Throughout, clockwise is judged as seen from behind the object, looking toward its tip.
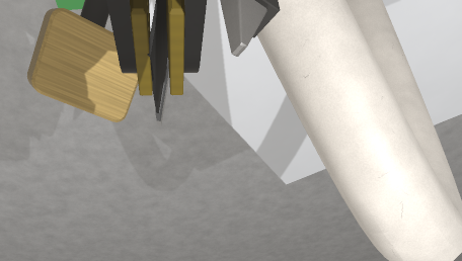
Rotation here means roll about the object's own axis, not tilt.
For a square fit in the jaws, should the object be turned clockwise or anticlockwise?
Anticlockwise
